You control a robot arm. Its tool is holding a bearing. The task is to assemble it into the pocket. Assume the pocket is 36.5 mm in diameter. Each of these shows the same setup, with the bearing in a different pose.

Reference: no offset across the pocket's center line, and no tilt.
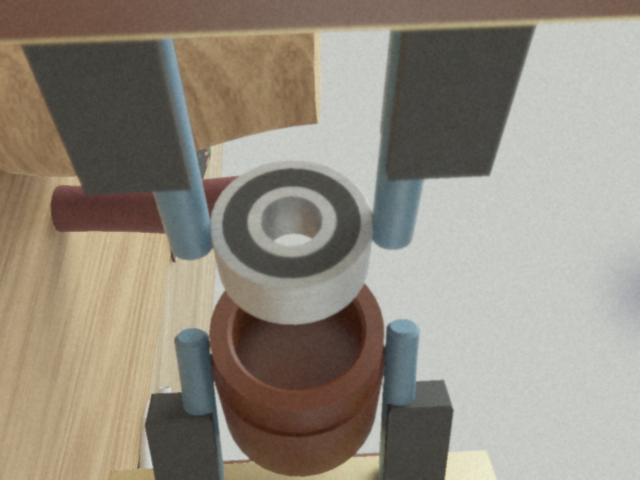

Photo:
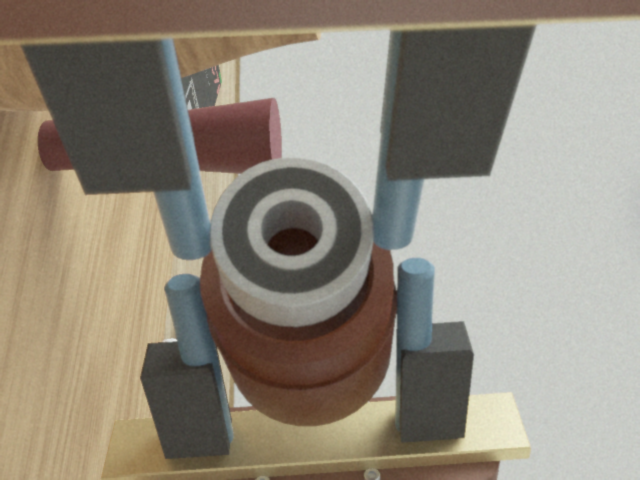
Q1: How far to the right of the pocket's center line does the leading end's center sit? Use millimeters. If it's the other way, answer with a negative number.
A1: 0.0
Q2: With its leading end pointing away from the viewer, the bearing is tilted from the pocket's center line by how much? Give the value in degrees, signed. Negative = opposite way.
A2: 6.3
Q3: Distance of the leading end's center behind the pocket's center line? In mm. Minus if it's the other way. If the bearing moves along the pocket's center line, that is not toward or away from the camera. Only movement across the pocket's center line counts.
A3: -0.2
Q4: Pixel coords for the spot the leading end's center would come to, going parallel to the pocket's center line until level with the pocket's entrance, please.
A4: (296, 271)
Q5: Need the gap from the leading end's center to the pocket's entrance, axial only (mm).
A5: 9.5

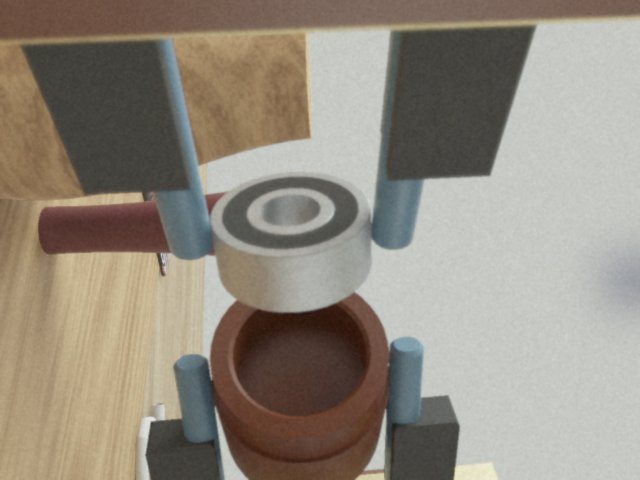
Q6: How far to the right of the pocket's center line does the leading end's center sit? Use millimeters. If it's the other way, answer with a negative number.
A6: -0.1
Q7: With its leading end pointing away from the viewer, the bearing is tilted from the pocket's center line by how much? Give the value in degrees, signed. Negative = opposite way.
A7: -20.0
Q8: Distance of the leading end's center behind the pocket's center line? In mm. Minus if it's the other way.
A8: 5.4
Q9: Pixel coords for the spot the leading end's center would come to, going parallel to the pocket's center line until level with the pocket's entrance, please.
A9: (298, 332)
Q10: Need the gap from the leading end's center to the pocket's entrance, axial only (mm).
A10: 34.9

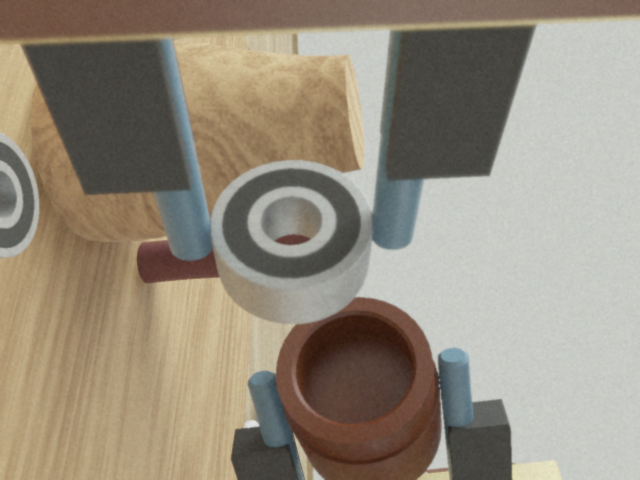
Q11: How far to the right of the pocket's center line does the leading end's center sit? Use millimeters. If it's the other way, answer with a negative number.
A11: -6.3
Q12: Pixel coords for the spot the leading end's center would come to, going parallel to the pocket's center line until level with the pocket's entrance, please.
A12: (332, 367)
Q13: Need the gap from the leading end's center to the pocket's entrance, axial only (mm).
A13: 61.1

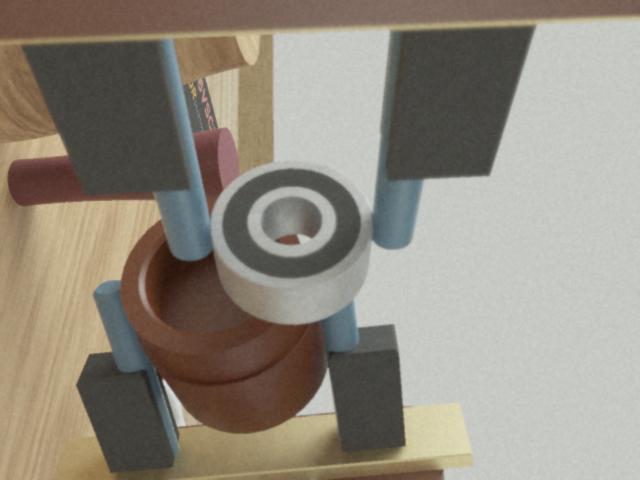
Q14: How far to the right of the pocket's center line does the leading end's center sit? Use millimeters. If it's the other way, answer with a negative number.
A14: 20.1
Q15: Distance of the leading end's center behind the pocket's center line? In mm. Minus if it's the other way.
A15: -14.2
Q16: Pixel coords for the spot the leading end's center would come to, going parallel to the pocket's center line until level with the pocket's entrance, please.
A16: (300, 285)
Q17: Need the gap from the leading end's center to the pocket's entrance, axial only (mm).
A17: 12.9

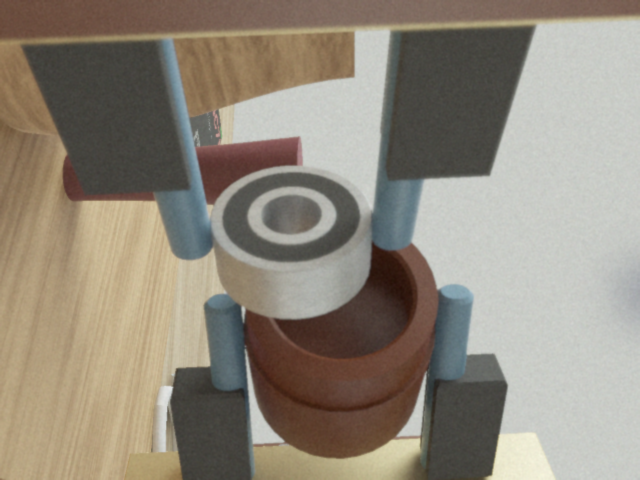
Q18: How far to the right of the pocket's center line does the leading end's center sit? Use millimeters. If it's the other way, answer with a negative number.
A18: -11.5
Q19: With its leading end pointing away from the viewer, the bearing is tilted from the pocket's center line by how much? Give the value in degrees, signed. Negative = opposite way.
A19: -11.1
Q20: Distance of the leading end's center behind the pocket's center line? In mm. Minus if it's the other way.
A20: 0.4
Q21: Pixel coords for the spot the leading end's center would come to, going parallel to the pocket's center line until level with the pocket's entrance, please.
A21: (295, 289)
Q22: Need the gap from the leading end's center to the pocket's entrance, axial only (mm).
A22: 13.0

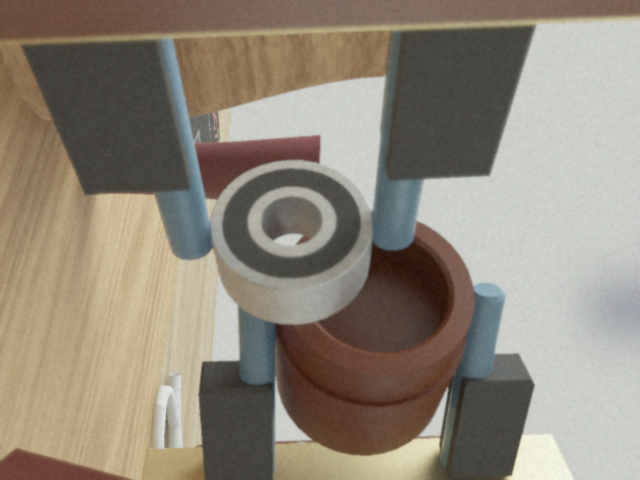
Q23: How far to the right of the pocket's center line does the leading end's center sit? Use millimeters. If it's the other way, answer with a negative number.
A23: -21.3
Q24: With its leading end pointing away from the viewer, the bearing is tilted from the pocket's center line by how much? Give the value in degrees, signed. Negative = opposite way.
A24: 1.0
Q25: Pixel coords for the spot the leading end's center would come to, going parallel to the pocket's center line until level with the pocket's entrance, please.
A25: (292, 283)
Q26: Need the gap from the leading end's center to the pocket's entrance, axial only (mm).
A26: 11.2

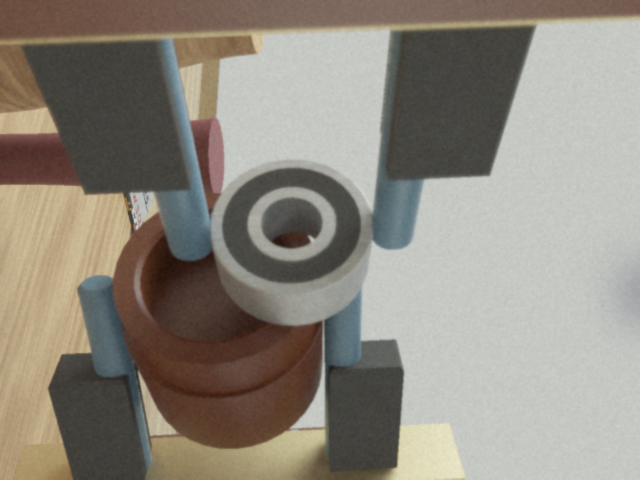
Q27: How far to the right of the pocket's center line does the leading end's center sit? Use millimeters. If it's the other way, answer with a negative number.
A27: 18.6
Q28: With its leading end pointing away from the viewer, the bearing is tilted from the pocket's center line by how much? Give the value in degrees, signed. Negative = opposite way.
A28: 3.7
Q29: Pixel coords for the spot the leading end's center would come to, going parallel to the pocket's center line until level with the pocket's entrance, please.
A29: (293, 263)
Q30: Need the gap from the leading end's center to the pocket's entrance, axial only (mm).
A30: 3.0
